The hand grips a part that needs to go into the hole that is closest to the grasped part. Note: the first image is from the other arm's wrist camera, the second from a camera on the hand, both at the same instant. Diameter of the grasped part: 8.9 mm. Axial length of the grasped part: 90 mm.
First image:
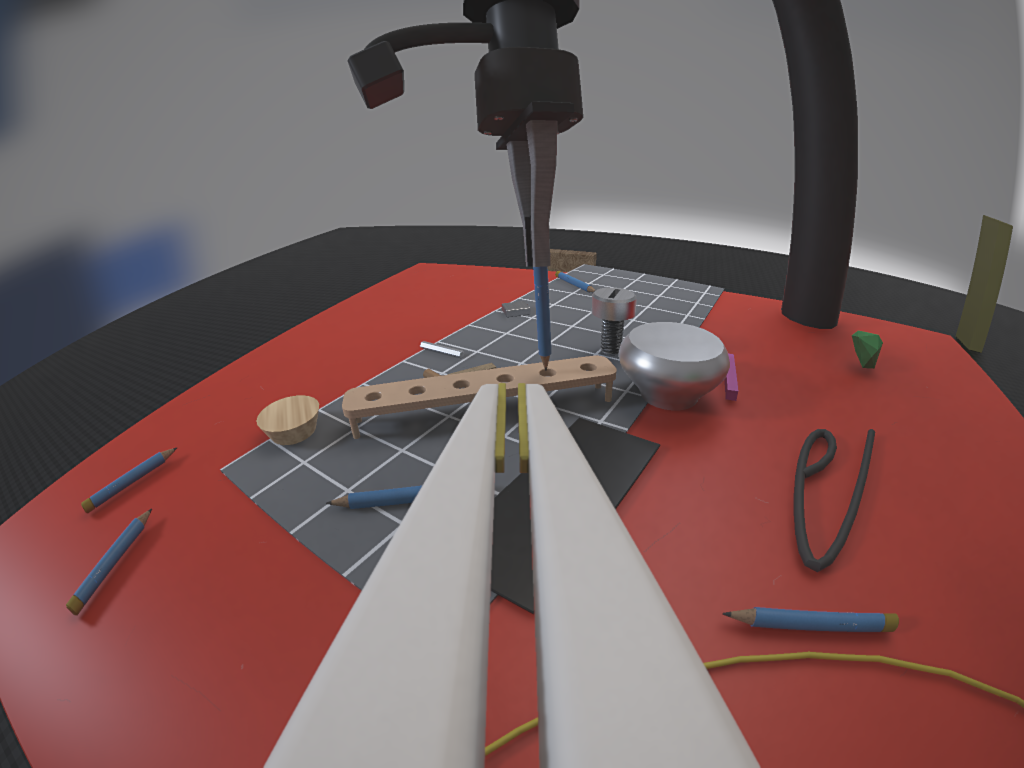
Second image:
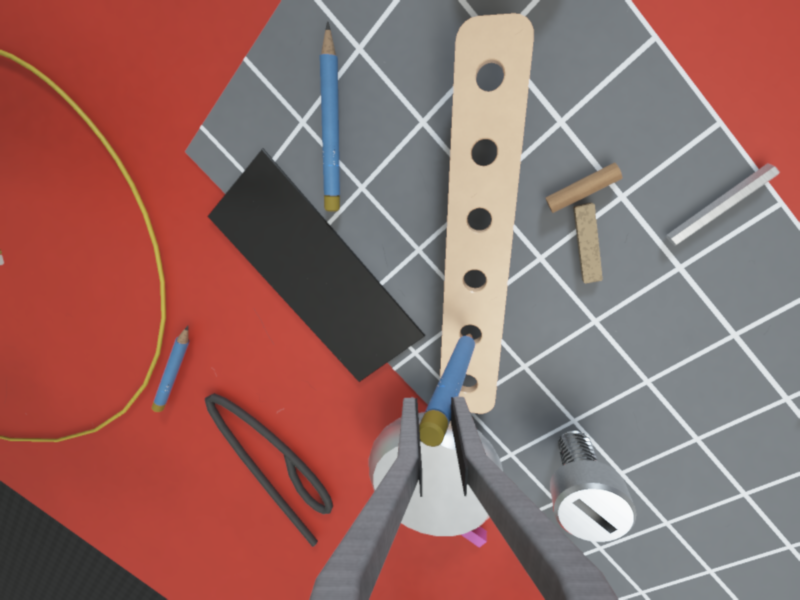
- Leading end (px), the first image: (545, 370)
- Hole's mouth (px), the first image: (547, 372)
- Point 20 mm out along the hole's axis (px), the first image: (547, 346)
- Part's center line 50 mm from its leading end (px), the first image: (542, 305)
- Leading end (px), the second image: (470, 334)
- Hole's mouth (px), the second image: (470, 335)
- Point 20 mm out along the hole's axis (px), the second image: (468, 352)
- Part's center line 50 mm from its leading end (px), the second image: (453, 377)
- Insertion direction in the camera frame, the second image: [0.22, -0.34, 0.91]
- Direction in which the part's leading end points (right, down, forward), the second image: [0.31, -0.27, 0.91]
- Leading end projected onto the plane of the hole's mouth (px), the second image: (470, 332)
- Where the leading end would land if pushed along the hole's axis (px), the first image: (545, 372)

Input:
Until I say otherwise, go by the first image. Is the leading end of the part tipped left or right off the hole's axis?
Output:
Right

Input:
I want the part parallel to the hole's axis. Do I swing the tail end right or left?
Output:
Right

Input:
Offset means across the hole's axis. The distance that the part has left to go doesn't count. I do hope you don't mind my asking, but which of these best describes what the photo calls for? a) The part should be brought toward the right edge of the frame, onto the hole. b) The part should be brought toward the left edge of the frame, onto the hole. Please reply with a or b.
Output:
a

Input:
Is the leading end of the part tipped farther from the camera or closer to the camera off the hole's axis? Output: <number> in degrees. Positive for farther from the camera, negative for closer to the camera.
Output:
6

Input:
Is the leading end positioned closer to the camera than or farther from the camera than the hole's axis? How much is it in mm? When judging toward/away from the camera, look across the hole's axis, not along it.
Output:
Closer, 0.5 mm

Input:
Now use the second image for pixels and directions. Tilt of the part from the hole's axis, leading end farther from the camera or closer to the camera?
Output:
Farther

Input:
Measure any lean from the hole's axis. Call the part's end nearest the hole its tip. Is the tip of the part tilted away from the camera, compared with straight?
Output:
Yes

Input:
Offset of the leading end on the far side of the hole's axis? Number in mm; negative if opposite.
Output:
-1.3

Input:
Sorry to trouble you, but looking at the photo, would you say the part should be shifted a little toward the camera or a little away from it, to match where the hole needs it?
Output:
away
